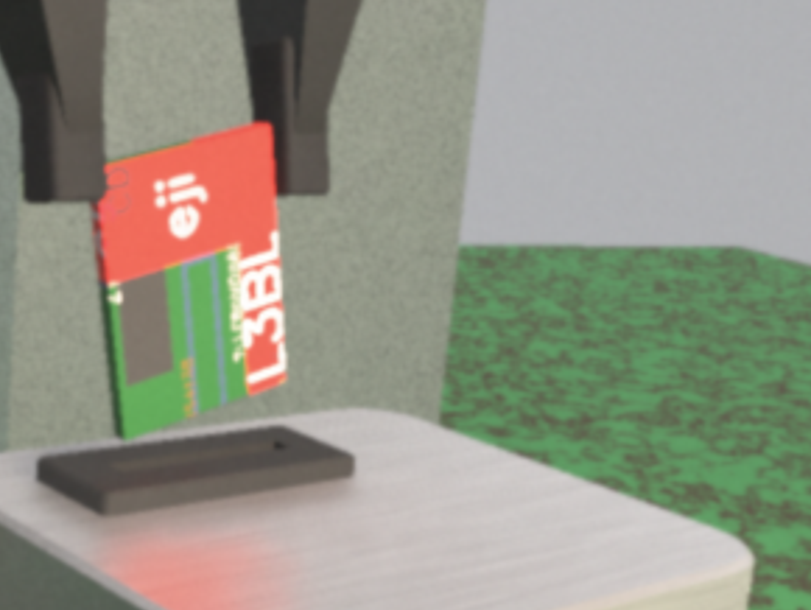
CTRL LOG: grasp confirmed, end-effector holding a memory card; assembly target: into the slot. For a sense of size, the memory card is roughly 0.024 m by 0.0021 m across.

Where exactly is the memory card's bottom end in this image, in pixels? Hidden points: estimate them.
(202, 408)

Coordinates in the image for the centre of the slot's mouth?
(201, 455)

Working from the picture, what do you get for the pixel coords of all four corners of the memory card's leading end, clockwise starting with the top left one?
(114, 437), (273, 377), (284, 381), (125, 442)

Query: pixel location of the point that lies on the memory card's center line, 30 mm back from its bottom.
(182, 162)

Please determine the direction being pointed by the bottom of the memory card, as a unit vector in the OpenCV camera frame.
[0.05, 0.92, 0.40]

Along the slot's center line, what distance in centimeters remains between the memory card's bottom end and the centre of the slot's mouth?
0.61 cm

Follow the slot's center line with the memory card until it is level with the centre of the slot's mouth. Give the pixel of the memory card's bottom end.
(198, 457)

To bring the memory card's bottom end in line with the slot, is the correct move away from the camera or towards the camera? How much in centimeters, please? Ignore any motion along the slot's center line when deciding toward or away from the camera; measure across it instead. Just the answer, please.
away, 0.09 cm

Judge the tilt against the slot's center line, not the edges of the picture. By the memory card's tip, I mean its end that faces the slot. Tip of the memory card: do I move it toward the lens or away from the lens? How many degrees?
Toward the lens, 9°

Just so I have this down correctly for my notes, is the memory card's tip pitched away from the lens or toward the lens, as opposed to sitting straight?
Away

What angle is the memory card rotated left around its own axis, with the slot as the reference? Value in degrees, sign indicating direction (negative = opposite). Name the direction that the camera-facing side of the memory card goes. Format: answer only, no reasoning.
-2
